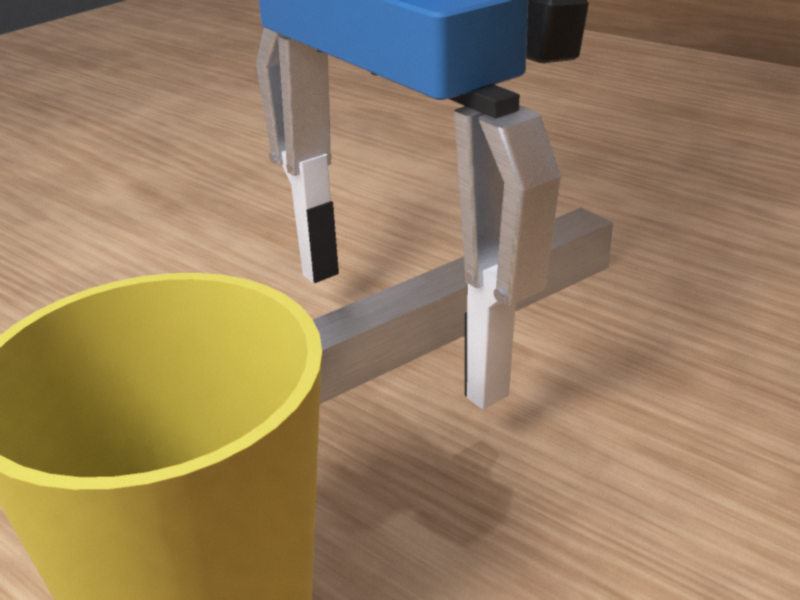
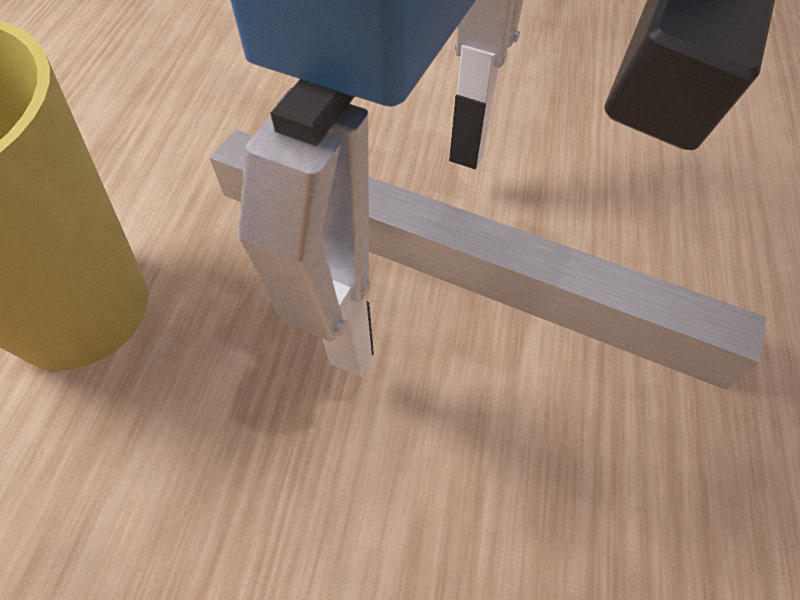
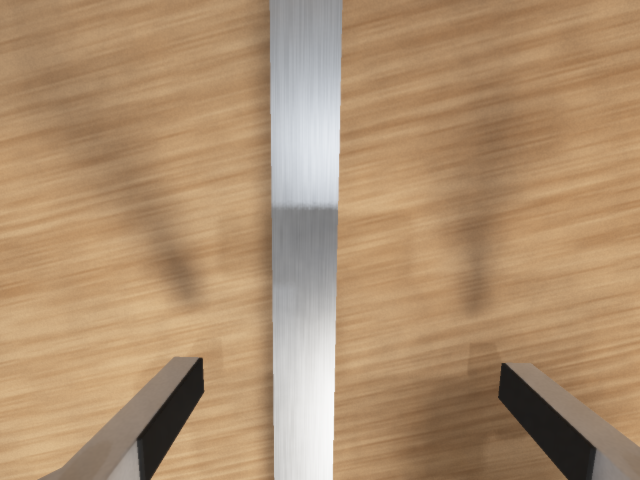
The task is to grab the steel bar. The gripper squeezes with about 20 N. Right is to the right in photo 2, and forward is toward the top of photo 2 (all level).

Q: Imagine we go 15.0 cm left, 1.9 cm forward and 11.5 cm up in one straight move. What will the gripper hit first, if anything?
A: The cup
